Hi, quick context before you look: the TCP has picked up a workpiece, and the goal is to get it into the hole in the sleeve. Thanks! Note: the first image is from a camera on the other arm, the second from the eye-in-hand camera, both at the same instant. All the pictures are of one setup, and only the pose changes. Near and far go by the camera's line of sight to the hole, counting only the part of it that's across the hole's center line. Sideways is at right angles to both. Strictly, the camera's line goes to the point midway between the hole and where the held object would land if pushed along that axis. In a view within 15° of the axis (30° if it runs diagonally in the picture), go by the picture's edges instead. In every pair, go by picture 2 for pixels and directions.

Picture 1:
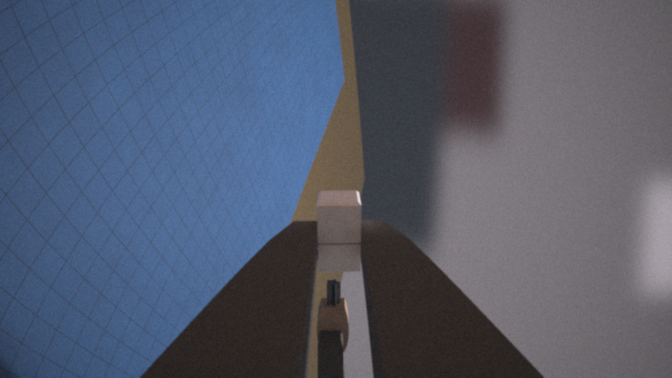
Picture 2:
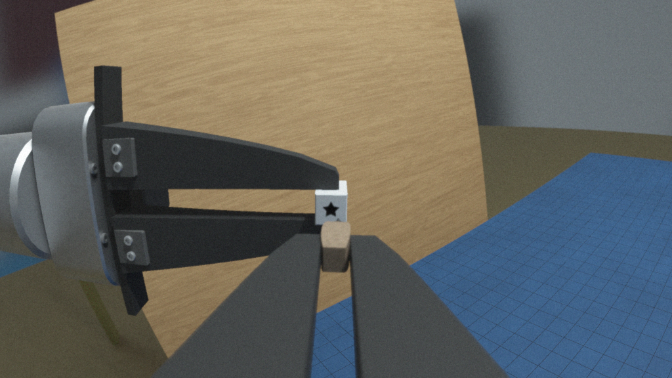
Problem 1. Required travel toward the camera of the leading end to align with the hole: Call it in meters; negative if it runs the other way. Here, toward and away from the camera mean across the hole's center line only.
0.0023
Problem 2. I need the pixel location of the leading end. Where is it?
(338, 223)
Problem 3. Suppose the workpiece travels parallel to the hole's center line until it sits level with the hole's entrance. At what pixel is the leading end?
(338, 215)
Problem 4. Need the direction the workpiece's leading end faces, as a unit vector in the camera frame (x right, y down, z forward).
[0.05, -0.27, 0.96]

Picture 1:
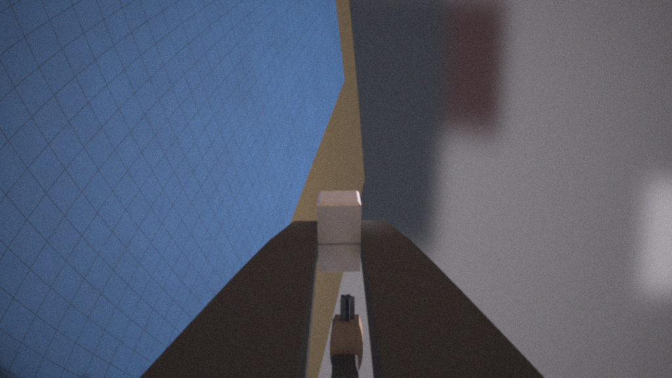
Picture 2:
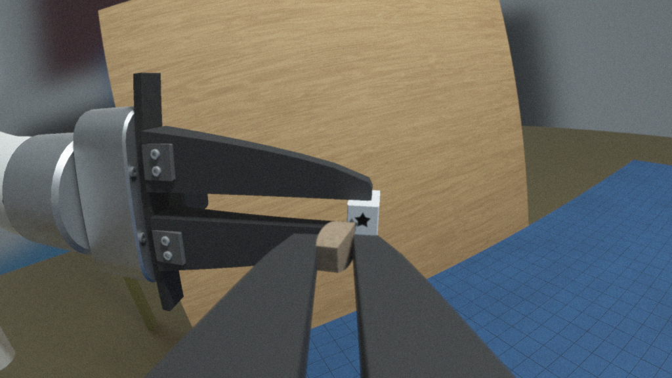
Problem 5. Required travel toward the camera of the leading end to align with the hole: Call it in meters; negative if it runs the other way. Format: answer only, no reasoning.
-0.0019
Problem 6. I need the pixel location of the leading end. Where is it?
(352, 224)
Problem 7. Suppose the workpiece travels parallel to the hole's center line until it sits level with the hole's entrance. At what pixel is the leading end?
(354, 214)
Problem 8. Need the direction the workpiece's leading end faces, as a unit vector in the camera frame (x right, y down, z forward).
[0.29, -0.26, 0.92]

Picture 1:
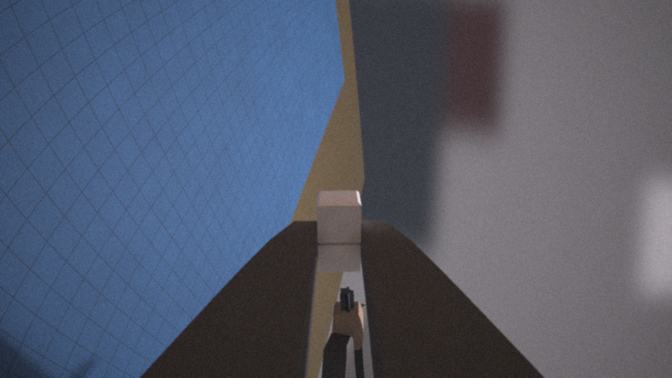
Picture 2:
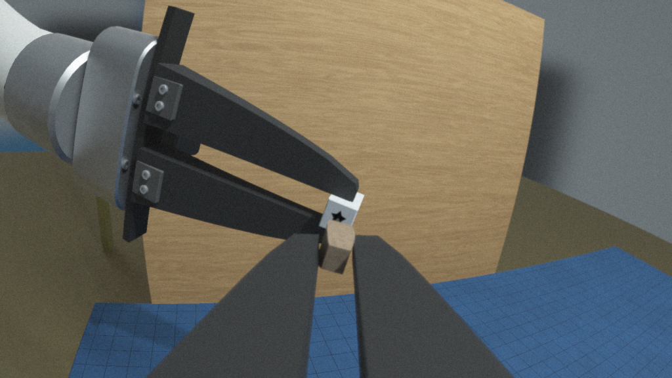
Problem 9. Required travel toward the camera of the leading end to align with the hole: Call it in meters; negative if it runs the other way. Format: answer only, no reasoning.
-0.0024
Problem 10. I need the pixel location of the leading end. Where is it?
(336, 224)
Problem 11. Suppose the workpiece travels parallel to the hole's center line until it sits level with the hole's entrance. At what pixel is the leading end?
(341, 214)
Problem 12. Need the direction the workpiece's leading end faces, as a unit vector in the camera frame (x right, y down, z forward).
[0.01, -0.26, 0.96]

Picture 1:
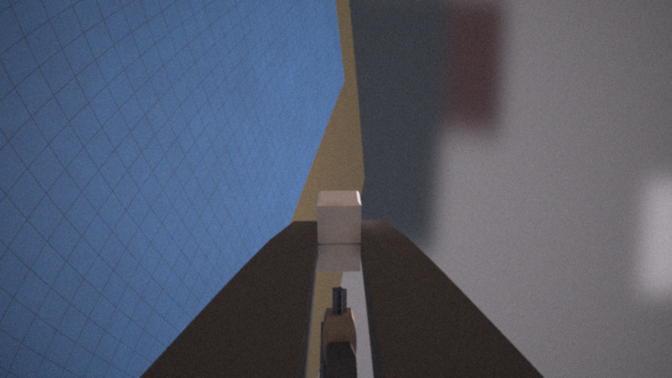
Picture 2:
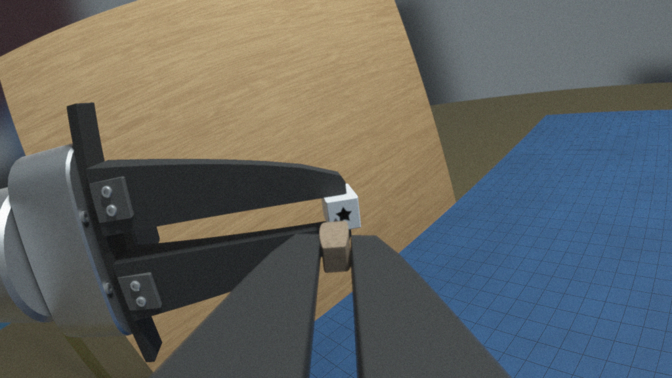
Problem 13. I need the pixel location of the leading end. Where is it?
(336, 224)
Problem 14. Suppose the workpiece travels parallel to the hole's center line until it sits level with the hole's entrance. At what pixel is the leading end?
(333, 217)
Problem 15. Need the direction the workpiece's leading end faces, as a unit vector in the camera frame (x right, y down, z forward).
[0.01, -0.26, 0.96]

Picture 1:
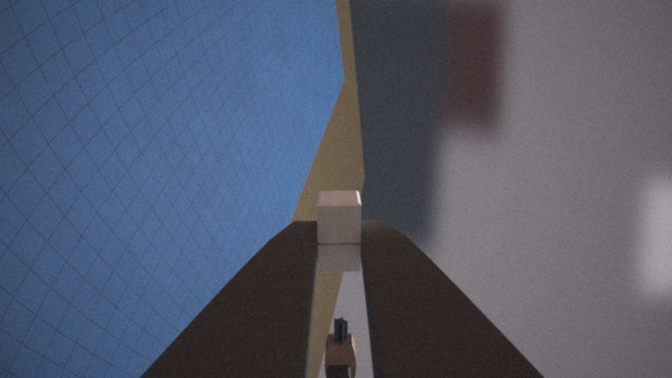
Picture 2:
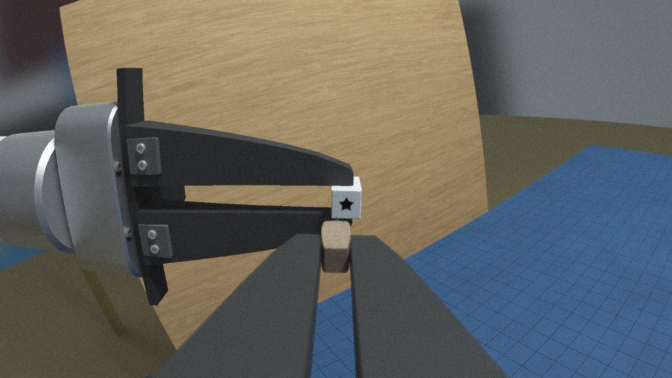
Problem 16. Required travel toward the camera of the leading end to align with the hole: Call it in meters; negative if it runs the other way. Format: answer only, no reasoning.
-0.0002
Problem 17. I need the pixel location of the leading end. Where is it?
(336, 223)
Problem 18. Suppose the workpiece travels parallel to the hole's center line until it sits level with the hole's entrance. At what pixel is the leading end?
(336, 204)
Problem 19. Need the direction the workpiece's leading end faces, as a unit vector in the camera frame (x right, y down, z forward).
[0.01, -0.29, 0.96]
